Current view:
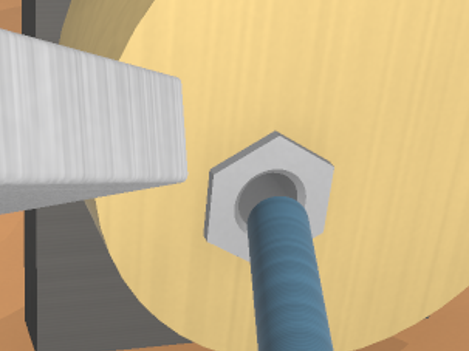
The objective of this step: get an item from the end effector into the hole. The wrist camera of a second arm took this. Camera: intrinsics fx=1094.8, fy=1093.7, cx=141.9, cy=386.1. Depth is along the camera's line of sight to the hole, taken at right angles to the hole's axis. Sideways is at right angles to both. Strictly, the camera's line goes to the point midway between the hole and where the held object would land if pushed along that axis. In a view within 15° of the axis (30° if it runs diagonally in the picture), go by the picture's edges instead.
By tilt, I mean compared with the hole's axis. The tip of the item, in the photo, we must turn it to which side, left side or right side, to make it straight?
left
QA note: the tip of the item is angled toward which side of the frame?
Right
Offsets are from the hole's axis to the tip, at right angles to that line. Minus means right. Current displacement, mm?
0.7 mm
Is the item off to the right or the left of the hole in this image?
The left
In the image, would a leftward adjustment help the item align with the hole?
No
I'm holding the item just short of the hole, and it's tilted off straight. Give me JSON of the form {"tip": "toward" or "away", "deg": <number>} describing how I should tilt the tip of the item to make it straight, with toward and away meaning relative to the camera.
{"tip": "toward", "deg": 11}
